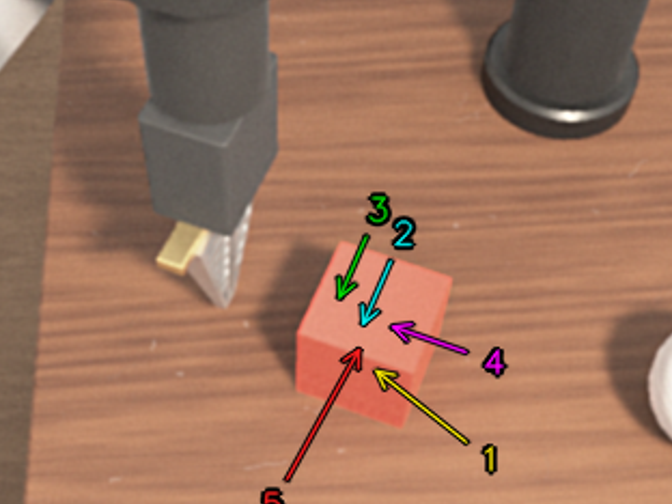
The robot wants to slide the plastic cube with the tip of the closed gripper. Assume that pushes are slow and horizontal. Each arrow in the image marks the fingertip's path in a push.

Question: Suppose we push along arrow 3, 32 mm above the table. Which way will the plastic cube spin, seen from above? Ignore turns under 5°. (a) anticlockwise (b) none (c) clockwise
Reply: a
